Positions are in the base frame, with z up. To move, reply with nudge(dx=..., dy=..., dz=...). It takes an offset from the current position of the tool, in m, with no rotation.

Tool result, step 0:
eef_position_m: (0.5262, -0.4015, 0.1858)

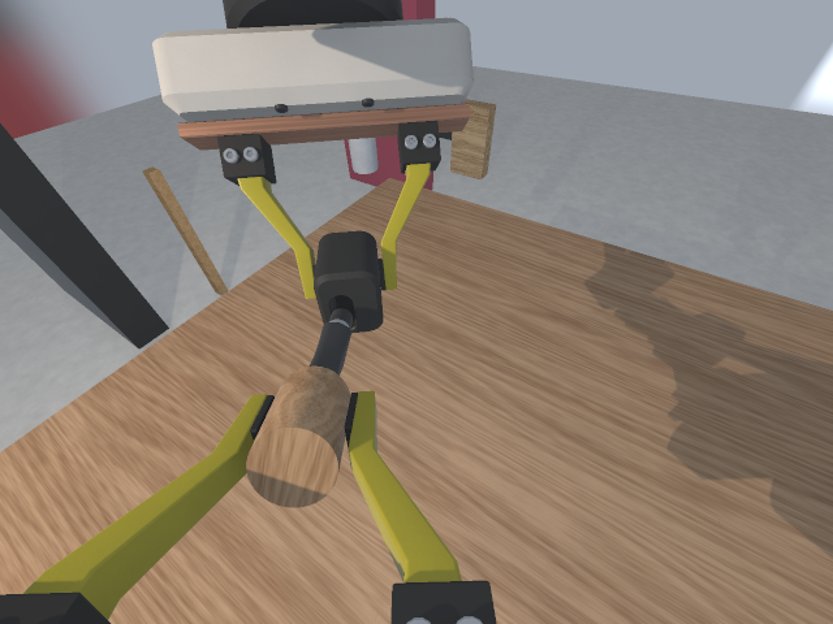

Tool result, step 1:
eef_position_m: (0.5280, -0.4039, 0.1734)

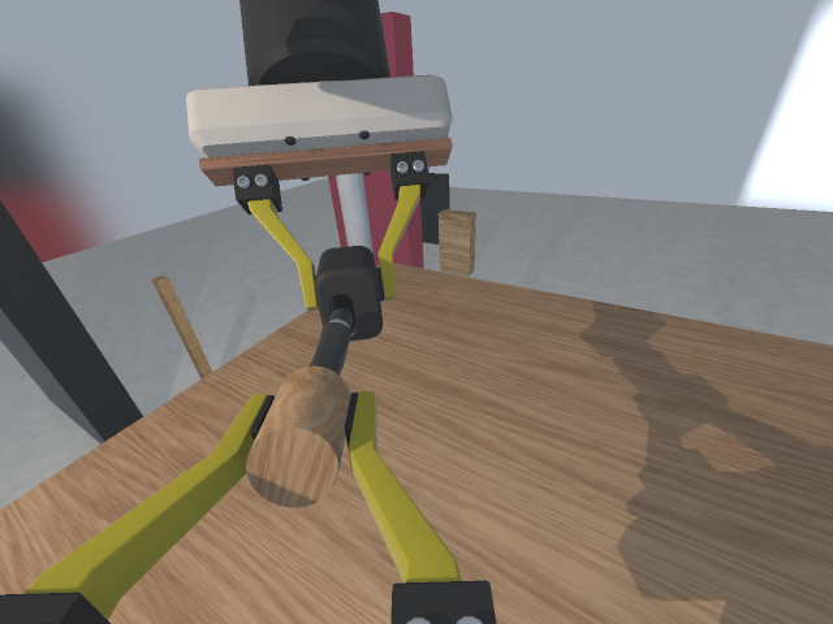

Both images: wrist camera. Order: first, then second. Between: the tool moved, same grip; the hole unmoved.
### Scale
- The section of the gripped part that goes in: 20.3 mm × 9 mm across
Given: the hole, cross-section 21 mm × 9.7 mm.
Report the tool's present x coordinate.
0.5280
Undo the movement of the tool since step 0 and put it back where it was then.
nudge(dx=-0.0018, dy=0.0024, dz=0.0124)
